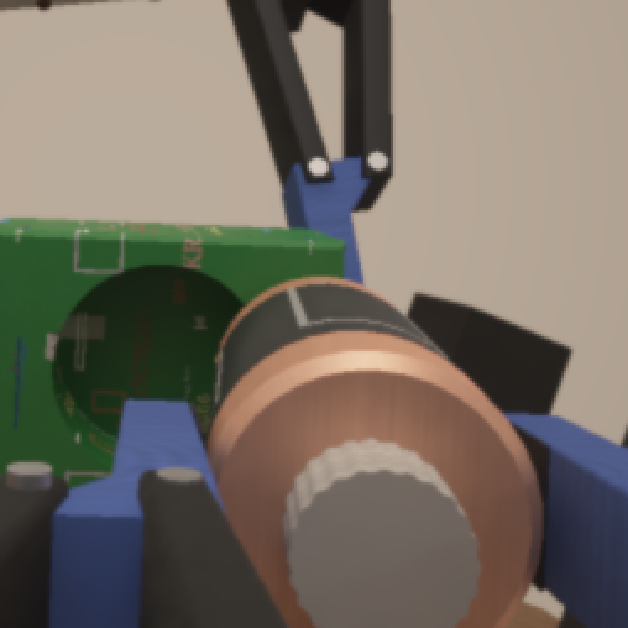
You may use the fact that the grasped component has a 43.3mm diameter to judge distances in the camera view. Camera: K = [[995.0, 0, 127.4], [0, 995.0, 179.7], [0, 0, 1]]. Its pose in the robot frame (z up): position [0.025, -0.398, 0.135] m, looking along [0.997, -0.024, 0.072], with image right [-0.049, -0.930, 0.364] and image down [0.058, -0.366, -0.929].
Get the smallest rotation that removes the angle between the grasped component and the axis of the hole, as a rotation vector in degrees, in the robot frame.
[-1, 3, 7]

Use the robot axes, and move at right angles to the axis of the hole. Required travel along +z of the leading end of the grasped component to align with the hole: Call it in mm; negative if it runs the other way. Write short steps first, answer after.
Move right ≈ -32.7 mm, along [-0.04, -0.93, 0.37]
Move down in the image ≈ -1.0 mm, along [0.09, -0.37, -0.93]
z: -32.7 × 0.37 + -1.0 × -0.93 = -11.2 mm
=> -11.2

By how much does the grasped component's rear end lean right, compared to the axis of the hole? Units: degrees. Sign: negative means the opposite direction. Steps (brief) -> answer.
Leading end at (320, 380)
50 mm back along its center line: (345, 453)
If it were straight, that would be at (386, 454)
The difference has a component of 40.6 px left
At about 6.39 px/mm, that's 40.6 / 6.39 = 6.4 mm
Its rear end leans asin(6.4 / 50) = 7° that way, so its leading end points right
=> -7

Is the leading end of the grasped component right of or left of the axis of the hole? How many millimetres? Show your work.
Leading end at (320, 380), hole at (160, 372)
Gap along the axis ≈ 3.9 mm
Pushed straight in, it lands at (316, 376)
Its miss has a component of 155.6 px right
Scale that way ≈ 4.76 px/mm
Offset = 155.6 / 4.76 = 32.7 mm
=> 32.7 mm right

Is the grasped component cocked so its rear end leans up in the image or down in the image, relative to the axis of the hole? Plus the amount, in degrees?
0°

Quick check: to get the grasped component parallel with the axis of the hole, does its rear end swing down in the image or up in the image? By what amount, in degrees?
0°

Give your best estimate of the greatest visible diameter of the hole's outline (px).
217

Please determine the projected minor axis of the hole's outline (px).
213

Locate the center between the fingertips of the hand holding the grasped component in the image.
(341, 472)

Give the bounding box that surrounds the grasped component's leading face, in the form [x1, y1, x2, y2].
[224, 285, 417, 474]

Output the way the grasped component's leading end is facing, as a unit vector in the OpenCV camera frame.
[0.11, -0.03, 0.99]
